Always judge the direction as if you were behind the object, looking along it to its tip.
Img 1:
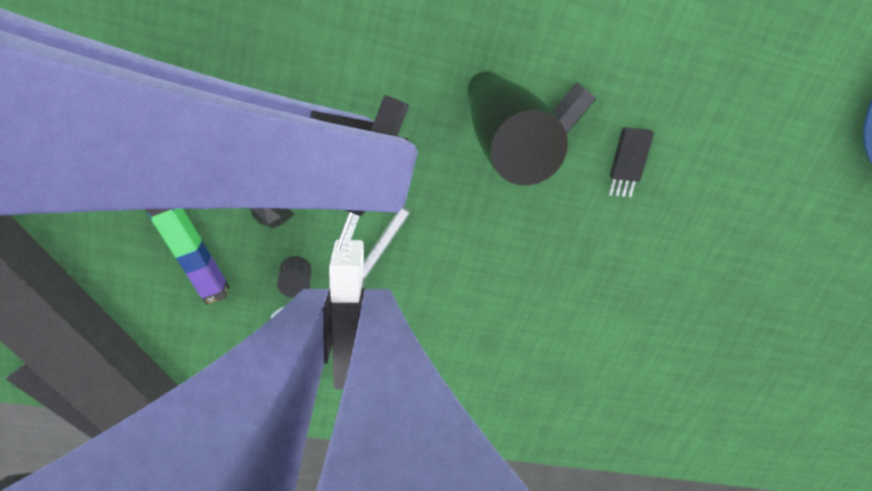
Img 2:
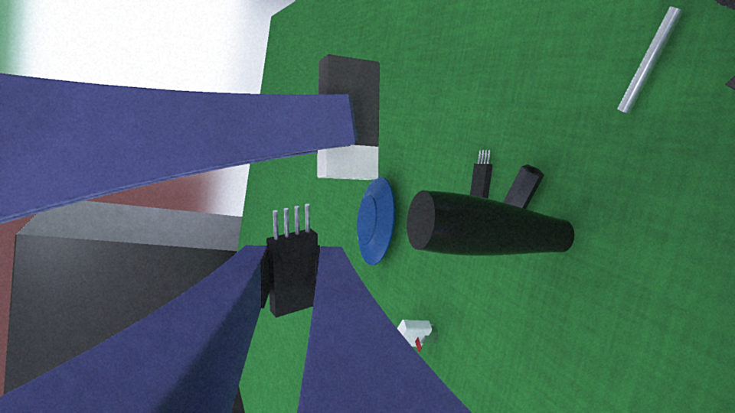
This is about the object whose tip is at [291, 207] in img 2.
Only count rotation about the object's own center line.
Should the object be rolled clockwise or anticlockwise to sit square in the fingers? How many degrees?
anticlockwise, 30°

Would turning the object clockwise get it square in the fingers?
no
